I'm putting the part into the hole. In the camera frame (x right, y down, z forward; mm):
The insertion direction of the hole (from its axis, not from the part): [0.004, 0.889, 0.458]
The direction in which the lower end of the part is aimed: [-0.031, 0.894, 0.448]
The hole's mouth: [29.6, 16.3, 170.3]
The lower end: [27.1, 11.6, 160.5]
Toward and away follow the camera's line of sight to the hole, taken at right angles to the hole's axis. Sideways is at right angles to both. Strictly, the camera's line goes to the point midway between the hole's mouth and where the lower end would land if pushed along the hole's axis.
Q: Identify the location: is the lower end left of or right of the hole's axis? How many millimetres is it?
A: Left, 1.1 mm
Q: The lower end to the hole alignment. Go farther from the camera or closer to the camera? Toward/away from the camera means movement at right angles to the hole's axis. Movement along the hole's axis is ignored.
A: Farther
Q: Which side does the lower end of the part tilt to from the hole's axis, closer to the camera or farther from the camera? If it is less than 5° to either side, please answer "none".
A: none
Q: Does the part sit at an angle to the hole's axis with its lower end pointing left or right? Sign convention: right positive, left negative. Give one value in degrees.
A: -2
